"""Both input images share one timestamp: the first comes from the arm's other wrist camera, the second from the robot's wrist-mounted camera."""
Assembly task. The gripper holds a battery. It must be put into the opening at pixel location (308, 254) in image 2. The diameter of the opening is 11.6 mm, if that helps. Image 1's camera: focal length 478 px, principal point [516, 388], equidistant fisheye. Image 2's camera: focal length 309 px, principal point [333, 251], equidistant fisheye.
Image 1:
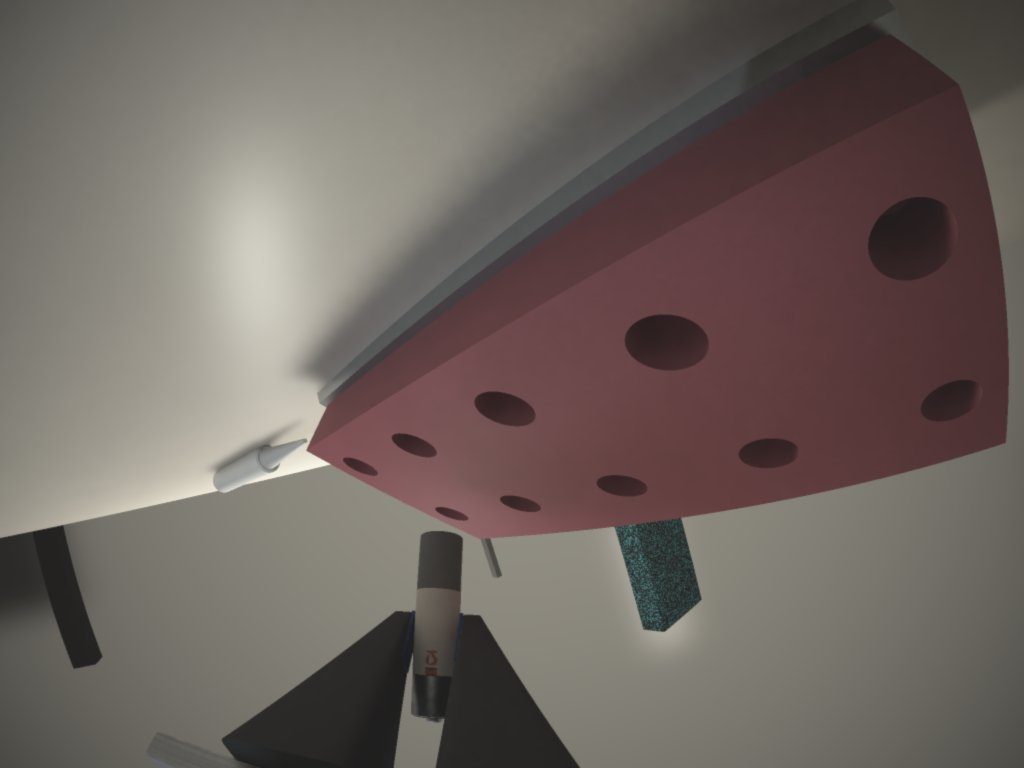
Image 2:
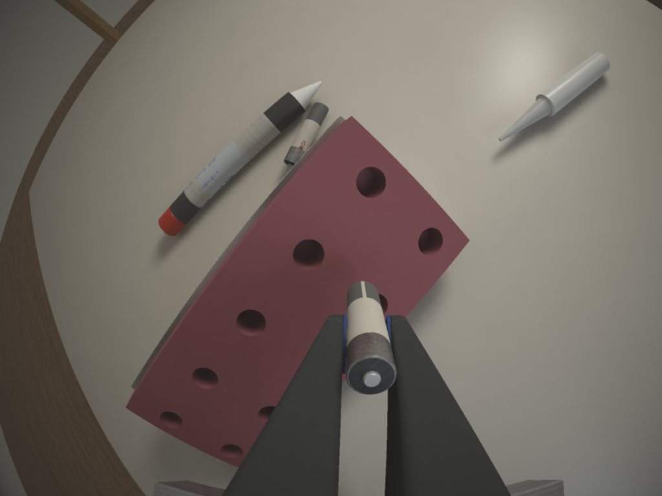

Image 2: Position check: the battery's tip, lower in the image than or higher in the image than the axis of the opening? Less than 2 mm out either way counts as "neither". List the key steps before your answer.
Leading end at [362, 295], opening at [308, 254]
Gap along the axis ≈ 16.6 mm
Pushed straight in, it lands at [350, 279]
Its miss has a component of 27.2 px toward the bottom of the picture
Scale that way ≈ 2.57 px/mm
Offset = 27.2 / 2.57 = 10.6 mm
So: Lower
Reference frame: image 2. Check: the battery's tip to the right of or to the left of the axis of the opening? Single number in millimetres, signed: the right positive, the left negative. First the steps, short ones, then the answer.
Leading end at [362, 295], opening at [308, 254]
Gap along the axis ≈ 16.6 mm
Pushed straight in, it lands at [350, 279]
Its miss has a component of 41.4 px to the right
Scale that way ≈ 2.65 px/mm
Offset = 41.4 / 2.65 = 15.6 mm
So: +15.6
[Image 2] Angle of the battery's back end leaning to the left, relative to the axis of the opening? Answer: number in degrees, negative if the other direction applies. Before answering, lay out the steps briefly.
Leading end at [362, 295]
30 mm back along its center line: [367, 342]
If it were straight, that would be at [396, 339]
The difference has a component of 27.5 px to the left
At about 3.86 px/mm, that's 27.5 / 3.86 = 7.1 mm
Its back end leans asin(7.1 / 30) = 14° that way, so its leading end points to the right
So: +14
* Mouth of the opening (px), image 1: [520, 504]
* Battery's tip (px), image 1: [441, 536]
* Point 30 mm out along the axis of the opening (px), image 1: [492, 610]
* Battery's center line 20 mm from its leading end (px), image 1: [437, 616]
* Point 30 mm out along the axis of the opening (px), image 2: [322, 282]
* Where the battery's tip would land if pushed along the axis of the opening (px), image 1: [461, 476]
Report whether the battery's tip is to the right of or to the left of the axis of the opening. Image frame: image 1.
Left
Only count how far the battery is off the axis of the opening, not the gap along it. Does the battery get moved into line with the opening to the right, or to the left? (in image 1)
right
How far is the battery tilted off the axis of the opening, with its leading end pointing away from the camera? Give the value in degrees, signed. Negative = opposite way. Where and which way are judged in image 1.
+3
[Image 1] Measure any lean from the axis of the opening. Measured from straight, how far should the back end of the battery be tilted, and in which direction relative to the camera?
3°, away from the camera
